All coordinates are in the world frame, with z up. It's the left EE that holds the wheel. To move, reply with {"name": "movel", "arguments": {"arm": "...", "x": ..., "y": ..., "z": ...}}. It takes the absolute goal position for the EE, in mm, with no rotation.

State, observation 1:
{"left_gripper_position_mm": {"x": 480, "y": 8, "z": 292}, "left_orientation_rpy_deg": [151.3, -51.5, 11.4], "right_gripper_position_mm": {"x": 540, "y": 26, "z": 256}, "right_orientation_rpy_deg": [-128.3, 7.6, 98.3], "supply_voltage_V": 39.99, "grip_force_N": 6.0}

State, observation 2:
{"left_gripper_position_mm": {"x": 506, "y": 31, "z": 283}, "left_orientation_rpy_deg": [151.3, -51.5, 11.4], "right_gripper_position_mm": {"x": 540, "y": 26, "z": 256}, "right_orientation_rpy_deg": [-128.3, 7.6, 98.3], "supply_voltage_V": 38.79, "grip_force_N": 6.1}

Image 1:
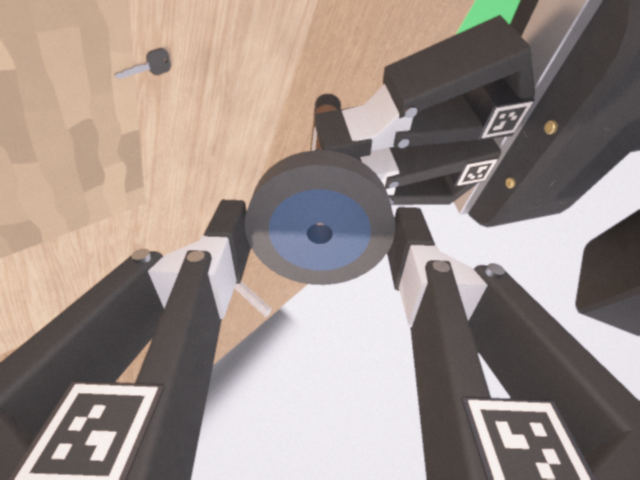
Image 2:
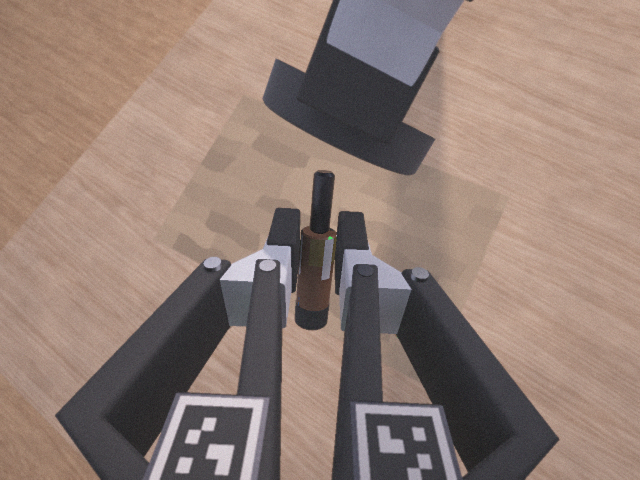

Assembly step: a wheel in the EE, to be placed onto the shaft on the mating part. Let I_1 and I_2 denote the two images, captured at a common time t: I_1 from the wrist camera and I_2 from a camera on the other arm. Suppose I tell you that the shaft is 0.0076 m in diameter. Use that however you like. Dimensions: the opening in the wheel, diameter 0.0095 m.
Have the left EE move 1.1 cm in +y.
{"name": "movel", "arguments": {"arm": "left", "x": 506, "y": 42, "z": 283}}
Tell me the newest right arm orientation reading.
[-128.3, 7.6, 98.3]
